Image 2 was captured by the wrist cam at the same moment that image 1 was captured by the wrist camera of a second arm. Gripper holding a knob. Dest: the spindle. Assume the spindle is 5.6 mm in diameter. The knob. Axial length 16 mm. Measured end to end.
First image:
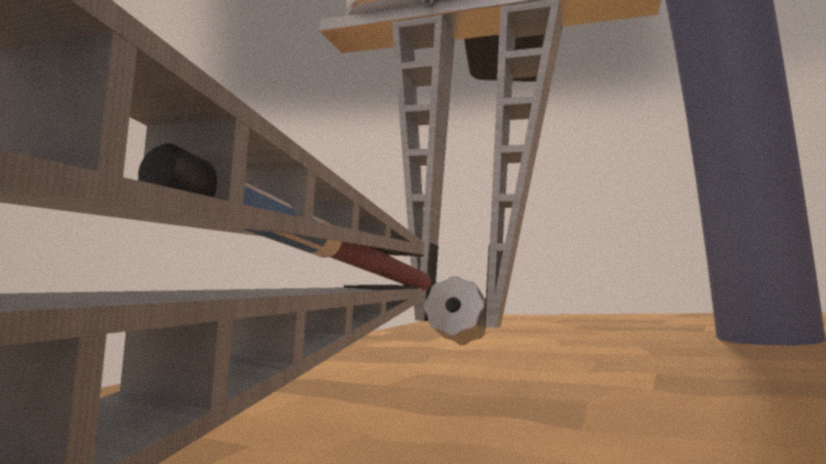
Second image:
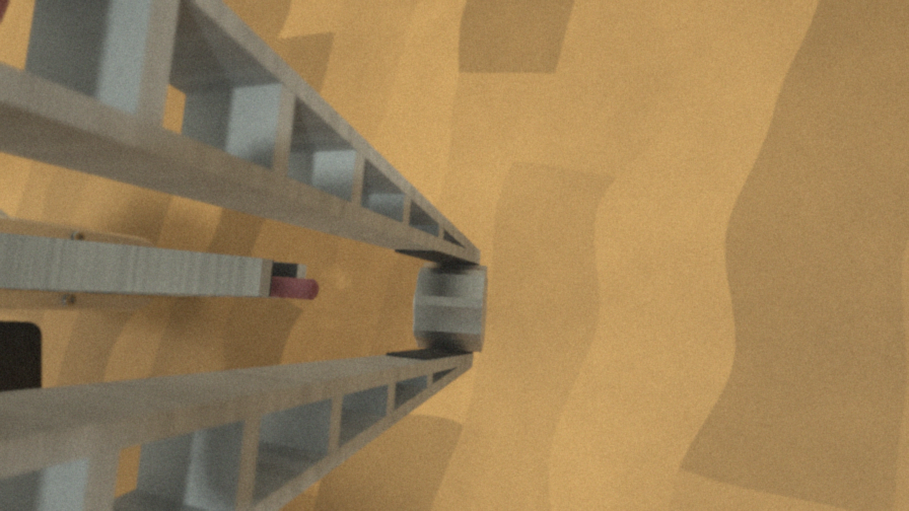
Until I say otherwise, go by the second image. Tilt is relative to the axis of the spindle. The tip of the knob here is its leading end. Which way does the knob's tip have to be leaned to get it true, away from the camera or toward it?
Away

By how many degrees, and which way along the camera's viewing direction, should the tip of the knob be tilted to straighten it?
11° away from the camera

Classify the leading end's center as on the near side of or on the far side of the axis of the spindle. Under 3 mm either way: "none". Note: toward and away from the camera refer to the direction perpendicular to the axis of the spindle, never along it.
Far side

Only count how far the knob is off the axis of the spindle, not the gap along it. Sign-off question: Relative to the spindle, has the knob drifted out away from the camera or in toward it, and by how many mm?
Out away from the camera, 4 mm

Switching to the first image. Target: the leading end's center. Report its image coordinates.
(453, 304)

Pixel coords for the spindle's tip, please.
(423, 282)

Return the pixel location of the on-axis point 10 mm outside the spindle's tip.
(433, 286)

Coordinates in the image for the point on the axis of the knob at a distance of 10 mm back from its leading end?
(459, 312)

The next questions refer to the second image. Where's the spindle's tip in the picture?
(315, 289)

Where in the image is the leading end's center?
(421, 304)

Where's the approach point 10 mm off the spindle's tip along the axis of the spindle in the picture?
(348, 292)

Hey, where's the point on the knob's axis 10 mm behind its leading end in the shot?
(459, 307)

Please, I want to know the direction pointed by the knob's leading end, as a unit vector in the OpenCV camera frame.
[-0.99, -0.05, 0.12]

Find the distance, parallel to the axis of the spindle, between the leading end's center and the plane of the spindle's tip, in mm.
29 mm

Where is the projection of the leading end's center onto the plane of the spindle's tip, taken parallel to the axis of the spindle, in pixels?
(322, 297)

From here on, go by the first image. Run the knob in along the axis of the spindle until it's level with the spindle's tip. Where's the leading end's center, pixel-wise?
(427, 295)

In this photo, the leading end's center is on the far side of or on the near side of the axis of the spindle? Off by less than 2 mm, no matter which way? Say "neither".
Near side

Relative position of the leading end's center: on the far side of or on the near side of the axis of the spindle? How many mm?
3 mm to the near side
